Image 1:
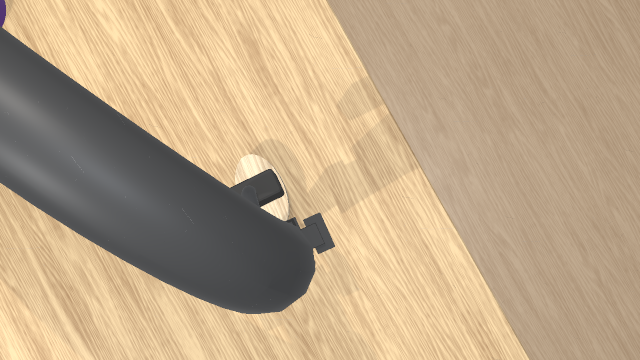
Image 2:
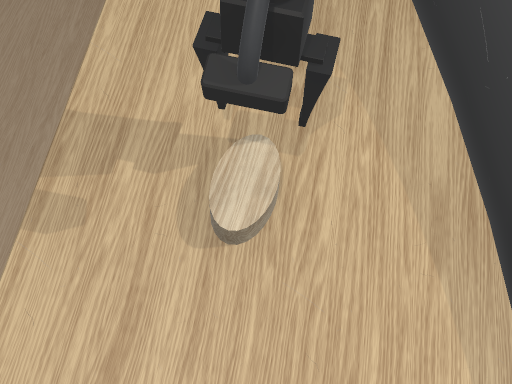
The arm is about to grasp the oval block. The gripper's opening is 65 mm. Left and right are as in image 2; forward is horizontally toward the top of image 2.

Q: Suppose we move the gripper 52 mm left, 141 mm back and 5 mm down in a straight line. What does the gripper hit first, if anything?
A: Nothing
